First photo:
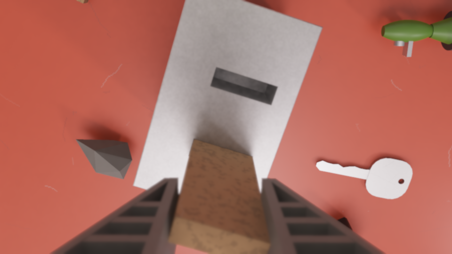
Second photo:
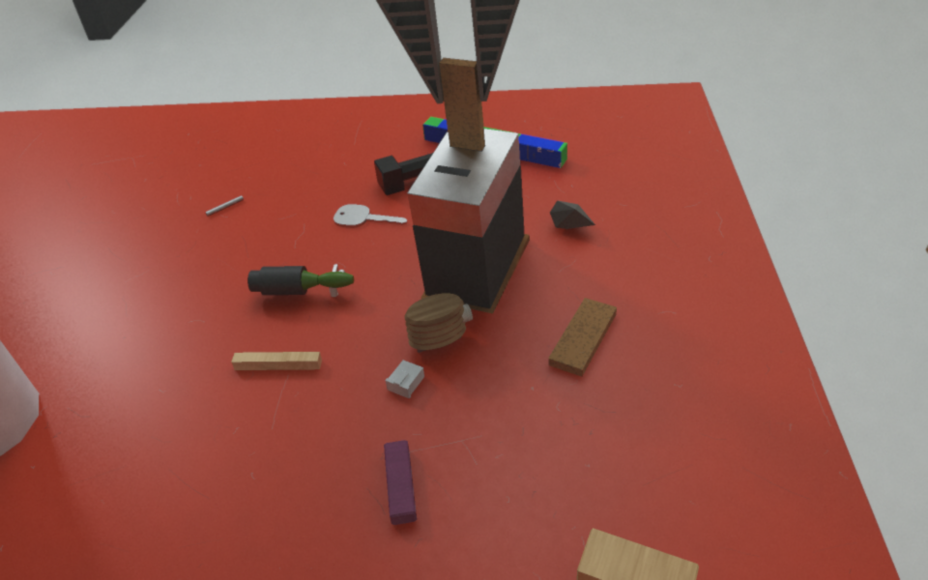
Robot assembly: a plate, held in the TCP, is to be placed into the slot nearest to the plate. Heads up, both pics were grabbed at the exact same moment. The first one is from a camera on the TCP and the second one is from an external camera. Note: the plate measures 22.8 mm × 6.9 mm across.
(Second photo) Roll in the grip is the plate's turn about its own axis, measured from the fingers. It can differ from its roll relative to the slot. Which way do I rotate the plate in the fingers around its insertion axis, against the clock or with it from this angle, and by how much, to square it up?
Against the clock, 17°
